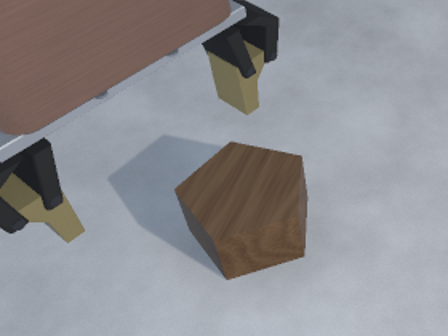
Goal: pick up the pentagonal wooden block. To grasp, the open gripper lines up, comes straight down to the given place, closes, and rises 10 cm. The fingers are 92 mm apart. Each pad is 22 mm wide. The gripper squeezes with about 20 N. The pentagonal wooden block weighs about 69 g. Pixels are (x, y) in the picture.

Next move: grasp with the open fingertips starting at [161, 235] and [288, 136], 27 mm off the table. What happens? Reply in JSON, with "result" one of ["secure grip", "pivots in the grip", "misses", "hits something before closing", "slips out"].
{"result": "secure grip"}
